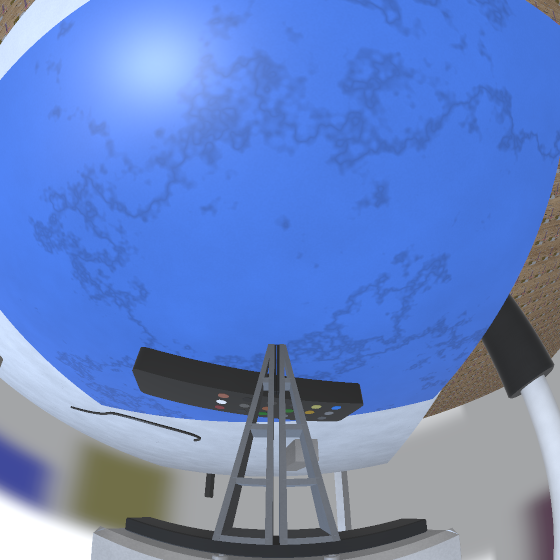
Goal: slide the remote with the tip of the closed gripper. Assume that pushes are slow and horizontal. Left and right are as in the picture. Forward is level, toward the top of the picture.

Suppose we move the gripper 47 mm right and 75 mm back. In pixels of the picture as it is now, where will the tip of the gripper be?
[339, 398]

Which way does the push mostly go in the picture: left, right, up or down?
right

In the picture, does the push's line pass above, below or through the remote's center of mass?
Above it

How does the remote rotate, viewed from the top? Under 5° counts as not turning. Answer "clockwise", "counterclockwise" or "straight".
clockwise
